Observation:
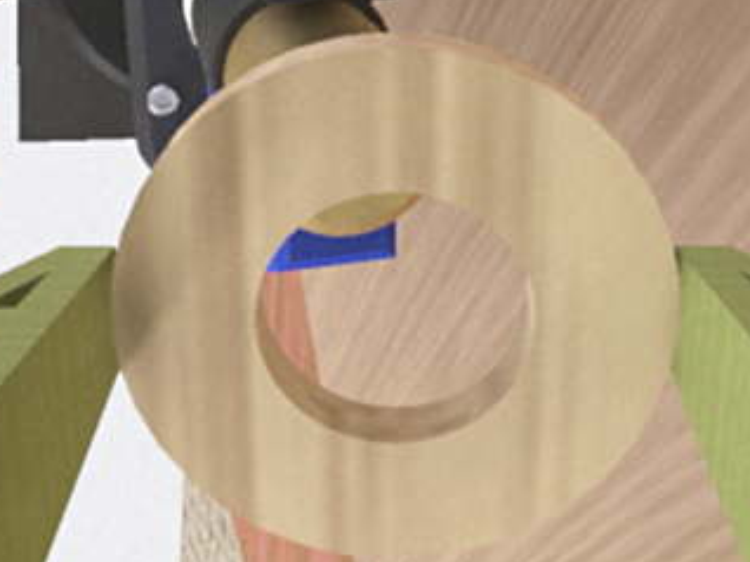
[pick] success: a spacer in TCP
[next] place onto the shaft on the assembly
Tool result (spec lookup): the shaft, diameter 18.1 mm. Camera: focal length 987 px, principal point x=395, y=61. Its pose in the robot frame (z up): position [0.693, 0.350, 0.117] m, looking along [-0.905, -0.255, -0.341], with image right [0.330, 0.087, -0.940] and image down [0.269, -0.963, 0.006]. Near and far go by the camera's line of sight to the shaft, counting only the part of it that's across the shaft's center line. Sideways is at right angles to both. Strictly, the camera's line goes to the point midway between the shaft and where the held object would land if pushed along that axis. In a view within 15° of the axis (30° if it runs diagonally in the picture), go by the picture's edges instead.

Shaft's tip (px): x=355, y=150
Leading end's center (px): x=395, y=291
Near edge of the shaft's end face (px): x=317, y=84
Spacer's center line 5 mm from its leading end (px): x=395, y=322
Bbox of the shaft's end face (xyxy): [275, 72, 432, 225]
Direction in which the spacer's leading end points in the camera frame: [0.00, -0.27, 0.96]
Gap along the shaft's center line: 6.1 mm
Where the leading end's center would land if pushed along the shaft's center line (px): x=377, y=259
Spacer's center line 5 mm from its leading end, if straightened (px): x=411, y=321
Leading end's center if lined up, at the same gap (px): x=372, y=176
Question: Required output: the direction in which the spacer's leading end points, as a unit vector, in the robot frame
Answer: [-0.94, 0.01, -0.33]
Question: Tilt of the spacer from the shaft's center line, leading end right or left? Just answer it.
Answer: Right
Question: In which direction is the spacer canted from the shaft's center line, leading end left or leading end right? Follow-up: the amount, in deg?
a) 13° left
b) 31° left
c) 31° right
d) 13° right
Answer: d
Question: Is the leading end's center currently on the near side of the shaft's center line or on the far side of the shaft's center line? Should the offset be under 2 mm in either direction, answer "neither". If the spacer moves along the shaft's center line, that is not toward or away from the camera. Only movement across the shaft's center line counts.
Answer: Far side
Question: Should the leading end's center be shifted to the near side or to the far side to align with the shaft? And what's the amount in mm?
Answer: 10.5 mm to the near side
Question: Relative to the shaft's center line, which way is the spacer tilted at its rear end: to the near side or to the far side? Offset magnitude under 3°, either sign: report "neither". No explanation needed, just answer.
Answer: Near side
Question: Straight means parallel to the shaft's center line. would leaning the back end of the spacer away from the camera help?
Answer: yes
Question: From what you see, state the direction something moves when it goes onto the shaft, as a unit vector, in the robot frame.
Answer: [-1.00, 0.00, -0.07]
